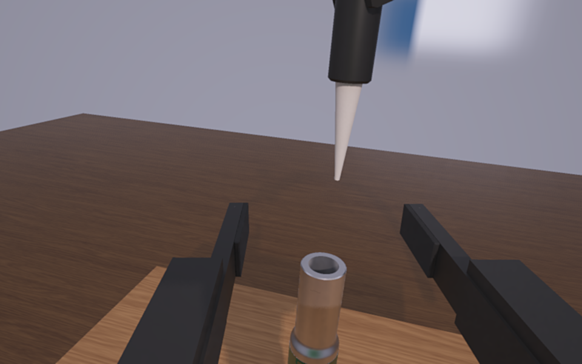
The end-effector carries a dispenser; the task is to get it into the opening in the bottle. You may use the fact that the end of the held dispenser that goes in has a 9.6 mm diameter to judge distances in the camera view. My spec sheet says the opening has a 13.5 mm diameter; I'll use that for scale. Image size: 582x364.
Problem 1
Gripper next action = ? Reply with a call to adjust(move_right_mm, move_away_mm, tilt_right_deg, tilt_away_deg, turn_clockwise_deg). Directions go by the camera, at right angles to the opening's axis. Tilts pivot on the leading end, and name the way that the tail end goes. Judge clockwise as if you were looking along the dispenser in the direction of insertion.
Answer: adjust(-1.2, 0.3, 0, 0, 0)

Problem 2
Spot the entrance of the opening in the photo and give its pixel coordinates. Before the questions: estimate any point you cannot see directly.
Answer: (323, 264)

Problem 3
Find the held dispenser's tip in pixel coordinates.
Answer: (336, 179)

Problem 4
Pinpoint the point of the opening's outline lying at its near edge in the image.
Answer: (322, 274)

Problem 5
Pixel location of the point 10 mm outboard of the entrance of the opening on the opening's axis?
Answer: (325, 245)

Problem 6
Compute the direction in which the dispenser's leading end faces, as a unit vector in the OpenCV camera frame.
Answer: [-0.06, 0.92, 0.38]

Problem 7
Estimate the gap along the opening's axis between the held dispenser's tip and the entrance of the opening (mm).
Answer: 40.3 mm

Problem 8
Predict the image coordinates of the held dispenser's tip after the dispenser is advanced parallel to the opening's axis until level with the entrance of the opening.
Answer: (326, 265)
